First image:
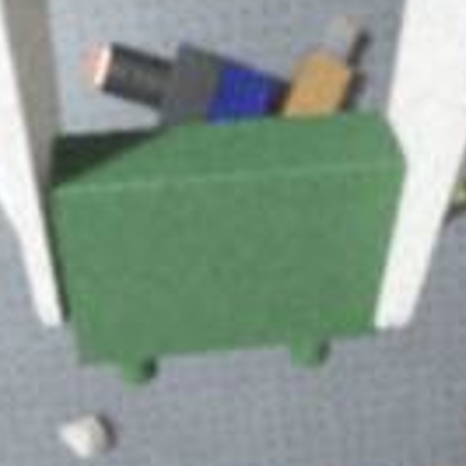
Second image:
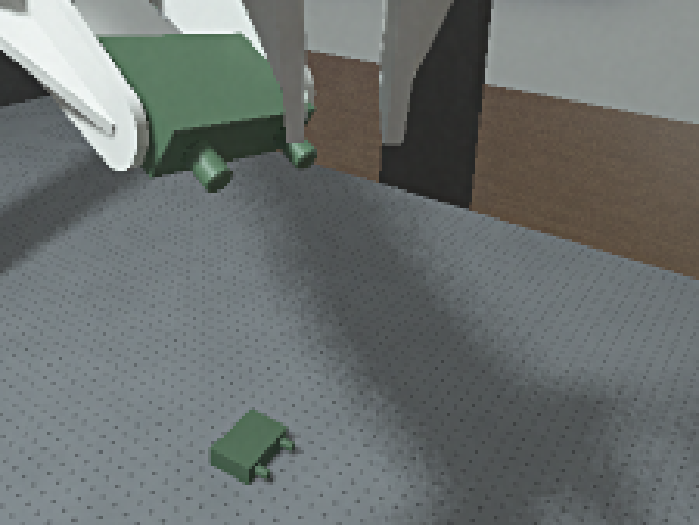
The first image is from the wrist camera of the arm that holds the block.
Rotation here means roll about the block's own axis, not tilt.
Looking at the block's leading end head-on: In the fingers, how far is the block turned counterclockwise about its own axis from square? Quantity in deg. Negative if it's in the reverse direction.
-7
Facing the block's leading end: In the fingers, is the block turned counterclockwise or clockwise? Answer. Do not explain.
clockwise
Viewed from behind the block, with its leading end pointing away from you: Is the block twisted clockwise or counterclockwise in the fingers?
counterclockwise
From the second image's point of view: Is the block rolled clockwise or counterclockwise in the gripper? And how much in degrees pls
7 degrees clockwise
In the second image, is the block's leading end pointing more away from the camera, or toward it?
toward
